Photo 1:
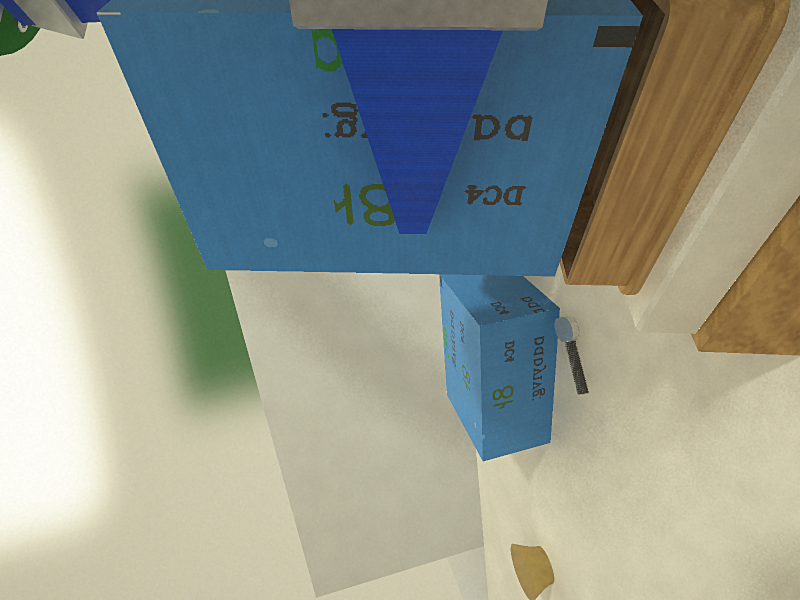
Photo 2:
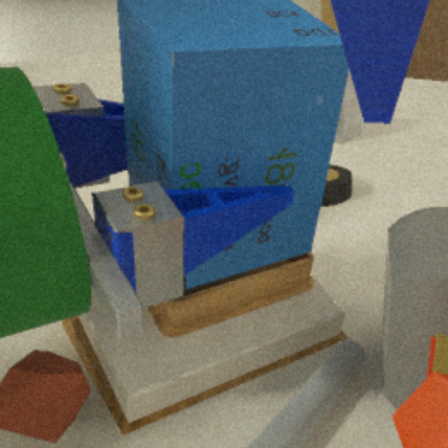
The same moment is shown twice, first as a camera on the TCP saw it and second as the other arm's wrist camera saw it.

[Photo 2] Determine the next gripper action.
It's lined up and straight, so guide it straight in.
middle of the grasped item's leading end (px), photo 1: (569, 123)
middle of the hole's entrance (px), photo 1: (583, 124)
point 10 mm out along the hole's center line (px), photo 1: (536, 123)
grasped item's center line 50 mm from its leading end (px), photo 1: (338, 120)
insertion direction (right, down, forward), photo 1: [1.00, 0.02, -0.02]
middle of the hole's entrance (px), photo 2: (222, 245)
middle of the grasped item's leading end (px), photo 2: (223, 239)
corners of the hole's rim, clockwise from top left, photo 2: (130, 232), (262, 202), (310, 257), (171, 299)
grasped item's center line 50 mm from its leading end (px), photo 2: (232, 121)
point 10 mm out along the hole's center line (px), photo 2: (224, 224)
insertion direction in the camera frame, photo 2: [-0.22, 0.75, 0.63]
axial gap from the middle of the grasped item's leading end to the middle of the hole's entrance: 3 mm
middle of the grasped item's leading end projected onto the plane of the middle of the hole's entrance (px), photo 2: (223, 245)
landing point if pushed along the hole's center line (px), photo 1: (583, 123)
